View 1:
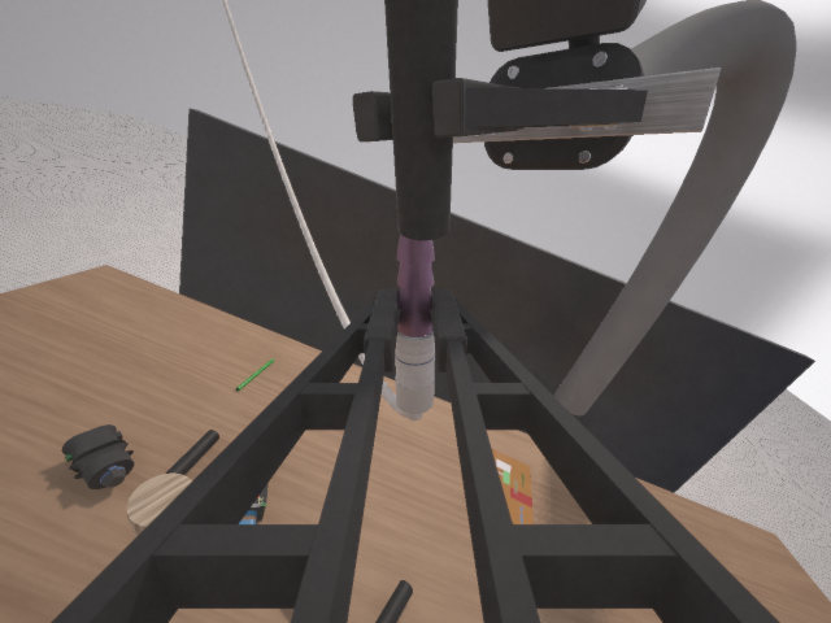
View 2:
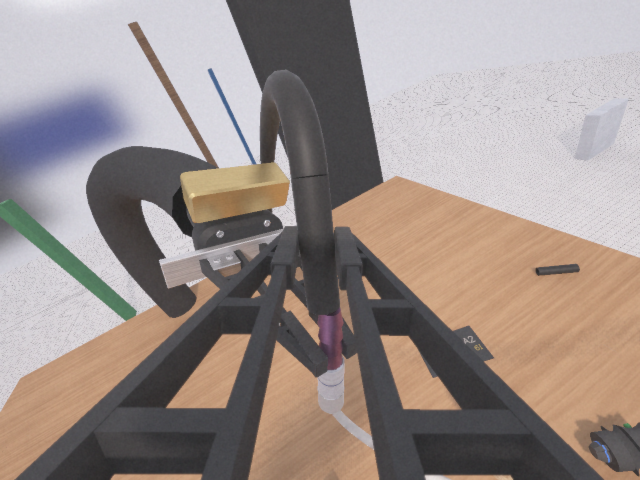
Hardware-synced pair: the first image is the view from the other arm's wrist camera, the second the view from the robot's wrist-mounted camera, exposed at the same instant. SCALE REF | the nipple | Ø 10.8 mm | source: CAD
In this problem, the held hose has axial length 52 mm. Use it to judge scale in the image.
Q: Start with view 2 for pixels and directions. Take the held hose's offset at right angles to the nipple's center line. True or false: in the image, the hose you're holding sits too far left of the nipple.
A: True

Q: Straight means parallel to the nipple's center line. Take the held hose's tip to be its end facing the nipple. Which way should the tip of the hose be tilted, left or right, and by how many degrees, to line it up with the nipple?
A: Left, 5 degrees

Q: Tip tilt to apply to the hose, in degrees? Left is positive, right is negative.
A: +5°

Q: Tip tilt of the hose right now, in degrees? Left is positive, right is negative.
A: -5°

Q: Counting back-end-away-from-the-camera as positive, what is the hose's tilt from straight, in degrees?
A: 10 degrees

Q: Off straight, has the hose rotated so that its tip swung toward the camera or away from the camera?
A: Toward the camera
